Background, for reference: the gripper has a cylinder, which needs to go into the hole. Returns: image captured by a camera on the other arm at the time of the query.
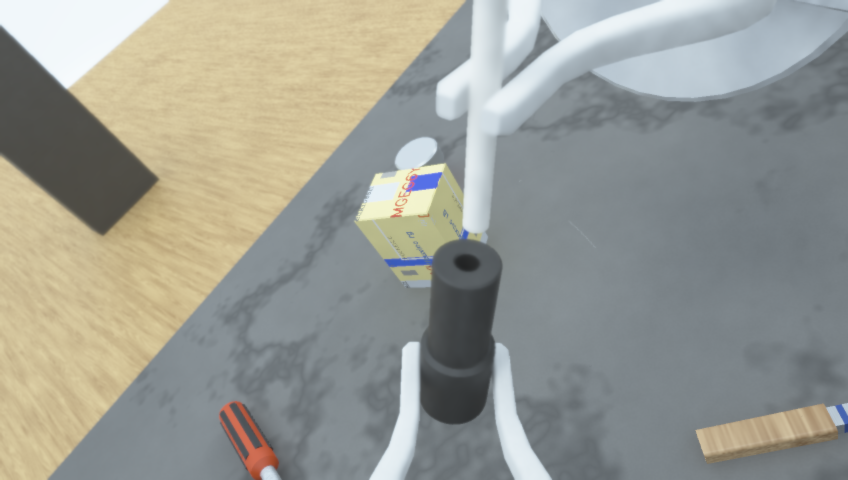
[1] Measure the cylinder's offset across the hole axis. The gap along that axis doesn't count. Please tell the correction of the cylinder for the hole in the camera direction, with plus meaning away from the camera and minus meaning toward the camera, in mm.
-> +4.0 mm
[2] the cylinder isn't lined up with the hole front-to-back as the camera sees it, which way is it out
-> forward, toward the camera
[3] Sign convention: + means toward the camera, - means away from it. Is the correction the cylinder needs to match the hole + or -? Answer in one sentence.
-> The correction is -.
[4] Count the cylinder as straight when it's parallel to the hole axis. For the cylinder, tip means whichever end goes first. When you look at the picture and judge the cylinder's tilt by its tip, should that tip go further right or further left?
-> The tip should go further left.
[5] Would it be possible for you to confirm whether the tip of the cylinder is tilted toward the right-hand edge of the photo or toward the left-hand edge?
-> It is tilted toward the right-hand edge.
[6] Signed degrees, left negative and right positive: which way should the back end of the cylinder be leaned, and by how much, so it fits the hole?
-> +2°
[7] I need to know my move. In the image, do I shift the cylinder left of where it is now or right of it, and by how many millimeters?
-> Left of it, 0.7 mm
